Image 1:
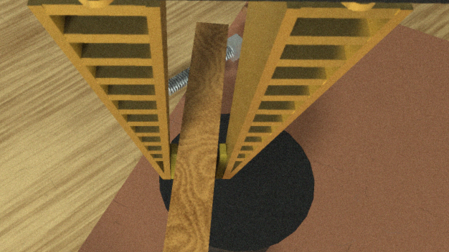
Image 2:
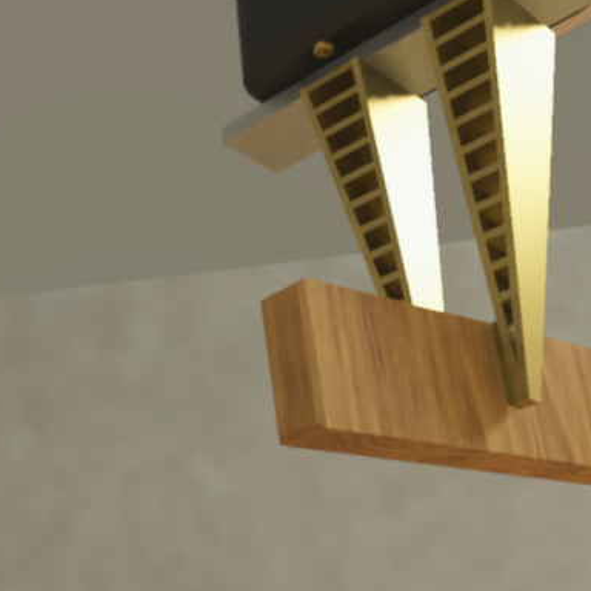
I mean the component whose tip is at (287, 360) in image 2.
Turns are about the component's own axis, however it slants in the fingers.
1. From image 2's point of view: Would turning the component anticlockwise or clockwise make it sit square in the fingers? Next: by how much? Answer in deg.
anticlockwise, 1.3°
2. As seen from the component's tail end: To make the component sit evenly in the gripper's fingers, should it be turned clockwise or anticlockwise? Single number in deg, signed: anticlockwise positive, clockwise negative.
-1.3
